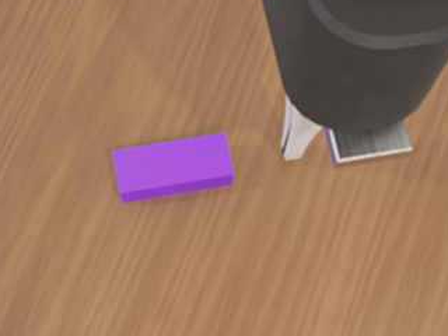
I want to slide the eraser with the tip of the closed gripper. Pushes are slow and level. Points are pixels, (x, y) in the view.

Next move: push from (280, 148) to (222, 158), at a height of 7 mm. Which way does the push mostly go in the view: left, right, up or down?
left

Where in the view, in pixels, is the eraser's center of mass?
(173, 168)

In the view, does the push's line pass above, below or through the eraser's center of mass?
Through it

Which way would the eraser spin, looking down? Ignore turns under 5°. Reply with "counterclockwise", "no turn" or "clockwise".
no turn
